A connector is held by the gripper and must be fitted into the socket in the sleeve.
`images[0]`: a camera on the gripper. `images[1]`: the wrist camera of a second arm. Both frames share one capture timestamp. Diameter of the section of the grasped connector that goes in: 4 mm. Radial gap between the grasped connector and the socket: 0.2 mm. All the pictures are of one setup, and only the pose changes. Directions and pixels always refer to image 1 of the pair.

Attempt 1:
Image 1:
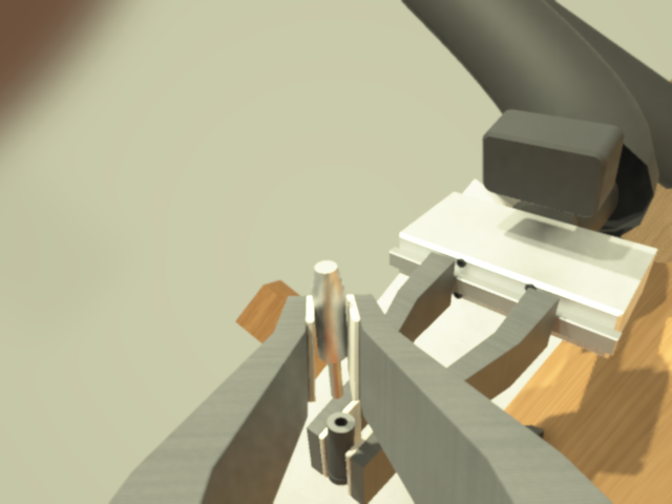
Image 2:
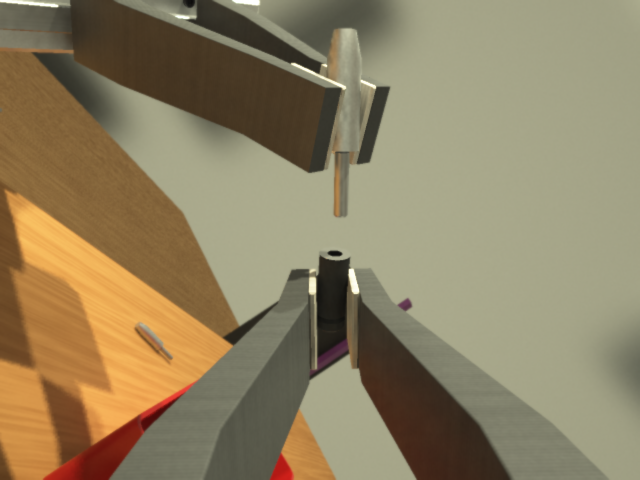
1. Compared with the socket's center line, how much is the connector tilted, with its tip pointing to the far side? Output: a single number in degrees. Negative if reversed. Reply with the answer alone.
8
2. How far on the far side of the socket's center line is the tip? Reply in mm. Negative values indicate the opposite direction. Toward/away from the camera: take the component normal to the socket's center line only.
-0.1
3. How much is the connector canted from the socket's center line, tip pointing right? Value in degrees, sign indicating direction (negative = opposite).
3
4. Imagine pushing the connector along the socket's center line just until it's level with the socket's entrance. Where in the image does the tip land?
[337, 422]

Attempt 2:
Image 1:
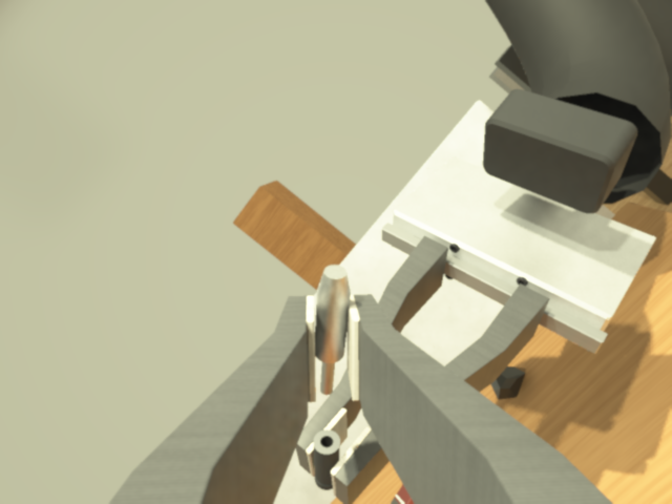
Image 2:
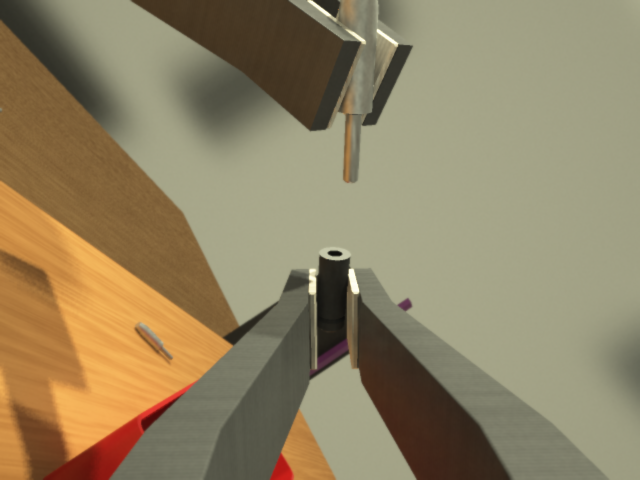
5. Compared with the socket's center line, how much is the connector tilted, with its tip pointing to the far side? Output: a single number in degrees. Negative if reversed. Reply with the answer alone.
0
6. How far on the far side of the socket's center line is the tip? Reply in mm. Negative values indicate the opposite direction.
3.6
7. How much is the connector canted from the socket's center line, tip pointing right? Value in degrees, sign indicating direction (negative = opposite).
-3
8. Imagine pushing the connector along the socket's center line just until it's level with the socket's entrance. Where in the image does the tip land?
[326, 432]

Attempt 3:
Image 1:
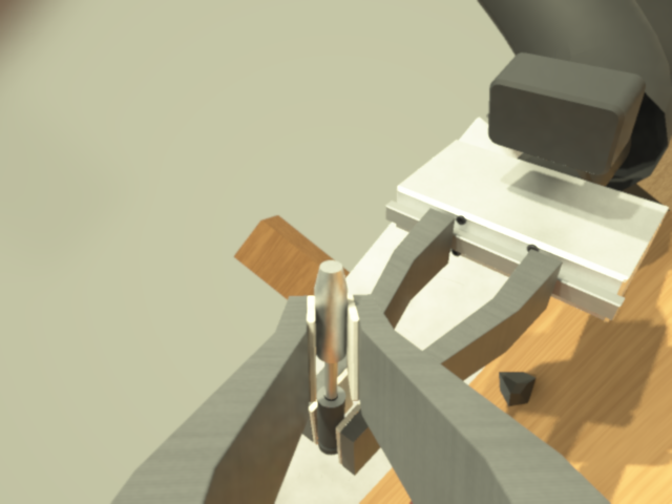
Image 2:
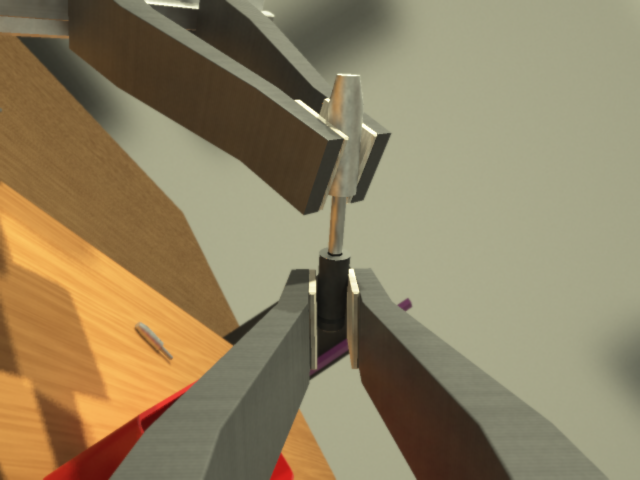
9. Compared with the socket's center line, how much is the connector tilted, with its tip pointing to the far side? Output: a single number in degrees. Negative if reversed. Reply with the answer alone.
0
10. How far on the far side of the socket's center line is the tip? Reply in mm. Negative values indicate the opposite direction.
0.0
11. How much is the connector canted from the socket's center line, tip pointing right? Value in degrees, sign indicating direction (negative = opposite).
0
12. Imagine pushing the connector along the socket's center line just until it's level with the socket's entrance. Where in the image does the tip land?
[331, 395]

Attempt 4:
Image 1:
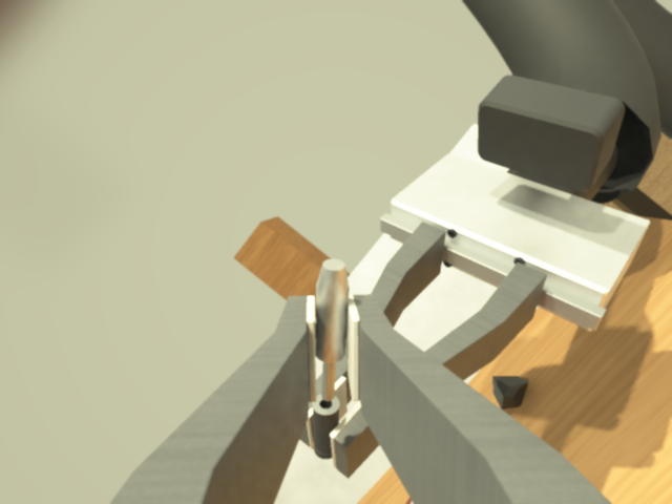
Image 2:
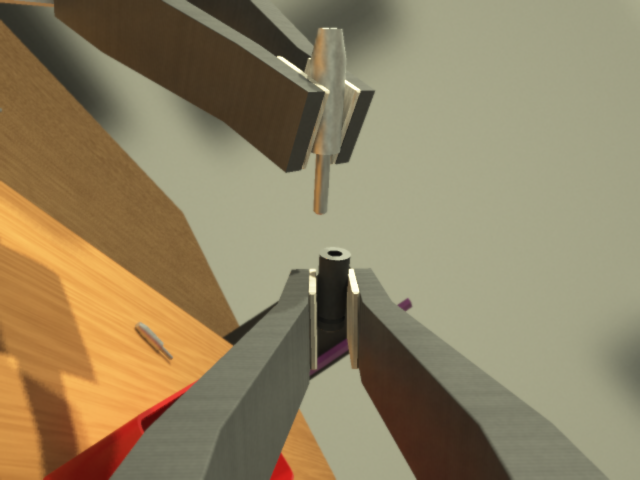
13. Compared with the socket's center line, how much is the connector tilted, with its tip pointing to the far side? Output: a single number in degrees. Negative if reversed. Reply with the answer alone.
-2
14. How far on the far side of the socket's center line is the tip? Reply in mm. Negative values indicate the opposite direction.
-6.5
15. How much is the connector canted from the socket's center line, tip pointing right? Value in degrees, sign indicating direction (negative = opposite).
-2
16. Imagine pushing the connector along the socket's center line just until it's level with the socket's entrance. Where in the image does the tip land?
[328, 420]

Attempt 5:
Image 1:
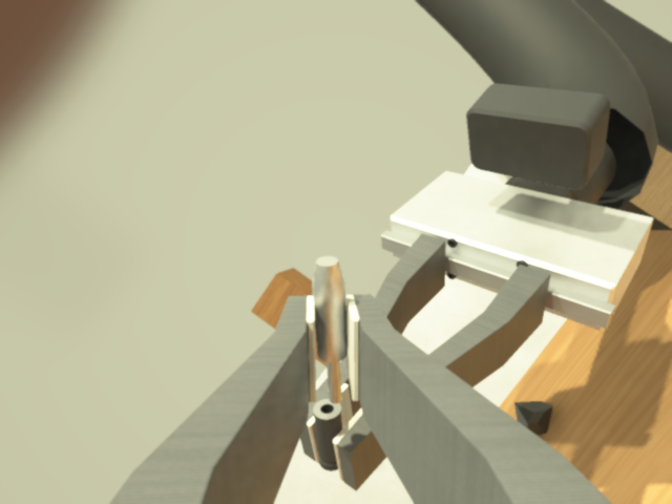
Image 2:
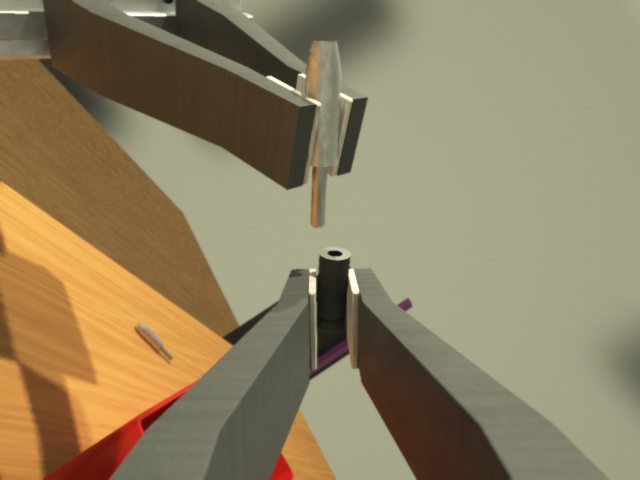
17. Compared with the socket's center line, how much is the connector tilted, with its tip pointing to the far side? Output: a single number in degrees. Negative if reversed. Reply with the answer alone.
0
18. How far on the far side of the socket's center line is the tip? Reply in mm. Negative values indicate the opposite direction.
-4.8
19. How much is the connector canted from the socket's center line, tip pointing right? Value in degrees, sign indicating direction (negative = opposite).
-1
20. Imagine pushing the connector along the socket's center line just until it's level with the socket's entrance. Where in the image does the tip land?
[337, 419]

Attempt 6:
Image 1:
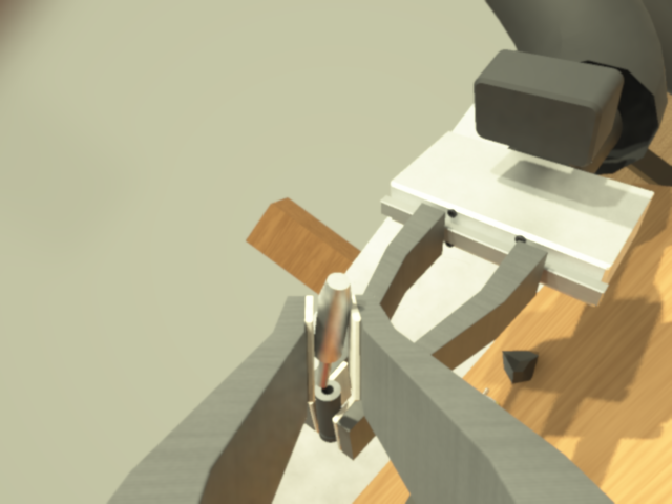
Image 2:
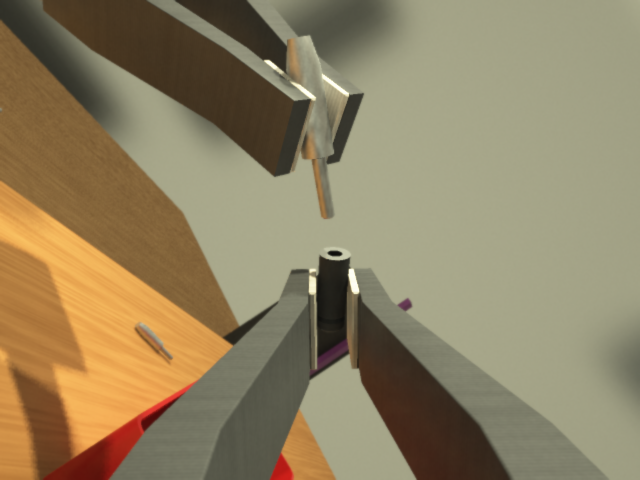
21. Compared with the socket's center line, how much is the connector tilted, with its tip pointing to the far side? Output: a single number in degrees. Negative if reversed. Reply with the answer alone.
10
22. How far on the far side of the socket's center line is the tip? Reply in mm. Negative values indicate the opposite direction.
-4.9
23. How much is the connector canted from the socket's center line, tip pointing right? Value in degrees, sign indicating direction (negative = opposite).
-8
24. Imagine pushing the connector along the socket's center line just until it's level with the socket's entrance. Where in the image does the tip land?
[323, 402]
